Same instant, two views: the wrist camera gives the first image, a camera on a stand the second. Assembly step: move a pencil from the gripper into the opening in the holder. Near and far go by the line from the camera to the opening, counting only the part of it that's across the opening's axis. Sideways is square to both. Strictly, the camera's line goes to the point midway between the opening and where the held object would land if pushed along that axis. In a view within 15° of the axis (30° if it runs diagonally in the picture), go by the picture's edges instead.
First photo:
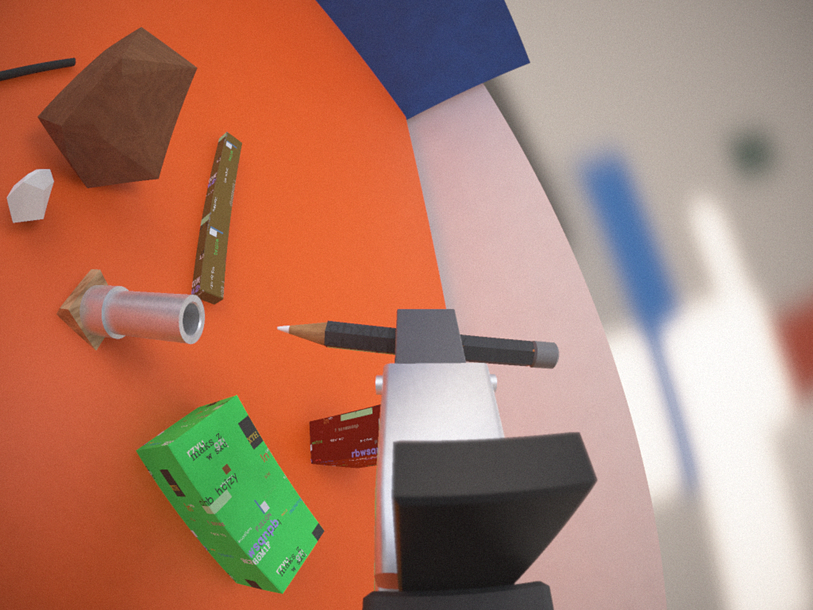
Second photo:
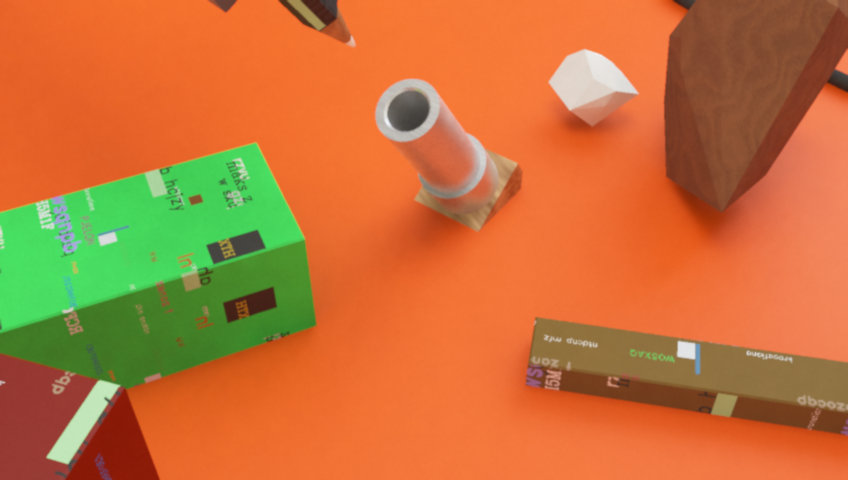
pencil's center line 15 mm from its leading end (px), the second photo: [328, 20]
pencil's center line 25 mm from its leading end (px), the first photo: [341, 335]
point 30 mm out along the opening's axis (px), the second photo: [370, 63]
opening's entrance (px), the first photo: [192, 319]
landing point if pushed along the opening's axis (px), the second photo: [404, 108]
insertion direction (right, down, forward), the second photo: [0.32, 0.29, 0.90]
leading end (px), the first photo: [277, 328]
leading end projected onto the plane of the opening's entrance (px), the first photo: [191, 320]
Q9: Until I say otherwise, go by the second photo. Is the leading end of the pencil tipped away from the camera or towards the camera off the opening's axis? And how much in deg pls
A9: 1.3° away
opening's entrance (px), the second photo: [407, 109]
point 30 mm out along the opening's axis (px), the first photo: [255, 324]
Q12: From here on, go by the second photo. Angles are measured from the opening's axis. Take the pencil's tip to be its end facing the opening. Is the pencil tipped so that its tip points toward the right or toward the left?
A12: Its tip points toward the right.
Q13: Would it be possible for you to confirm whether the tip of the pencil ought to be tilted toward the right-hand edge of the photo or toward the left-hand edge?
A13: It ought to be tilted toward the left-hand edge.
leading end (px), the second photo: [353, 45]
